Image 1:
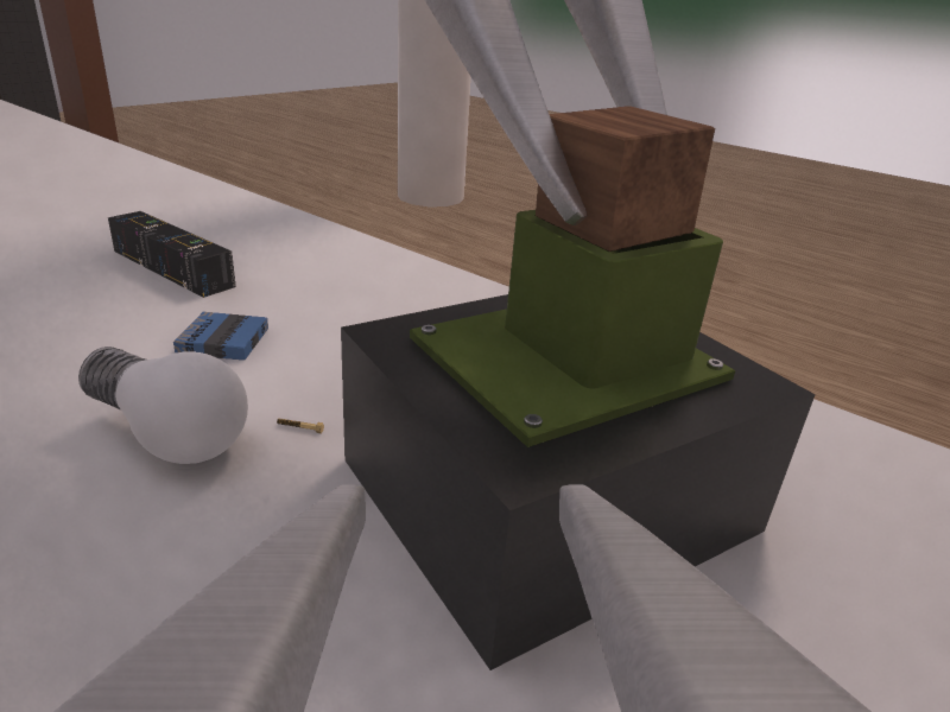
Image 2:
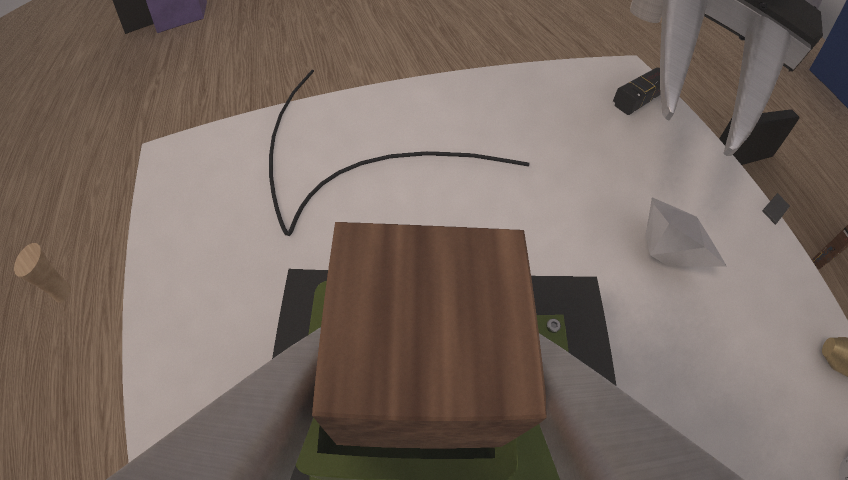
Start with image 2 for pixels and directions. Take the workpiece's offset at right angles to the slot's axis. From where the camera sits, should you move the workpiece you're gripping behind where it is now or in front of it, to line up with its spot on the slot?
In front

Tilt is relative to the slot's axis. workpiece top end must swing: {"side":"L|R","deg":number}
{"side":"L","deg":2}

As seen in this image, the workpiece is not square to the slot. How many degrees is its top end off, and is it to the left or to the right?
2 degrees, to the right

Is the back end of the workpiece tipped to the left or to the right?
right

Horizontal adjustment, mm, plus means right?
-3.0 mm

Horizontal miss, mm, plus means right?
3.0 mm

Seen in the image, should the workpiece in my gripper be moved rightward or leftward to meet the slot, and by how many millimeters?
Leftward, 3.0 mm
